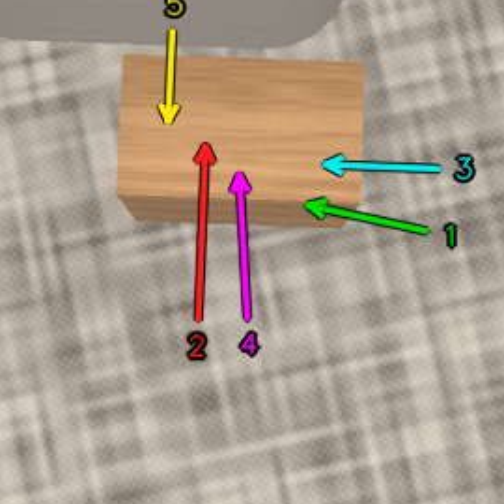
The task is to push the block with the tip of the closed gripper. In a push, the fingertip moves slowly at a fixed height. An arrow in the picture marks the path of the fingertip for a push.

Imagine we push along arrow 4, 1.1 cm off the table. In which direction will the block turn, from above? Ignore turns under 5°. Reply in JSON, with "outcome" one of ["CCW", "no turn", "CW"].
{"outcome": "no turn"}
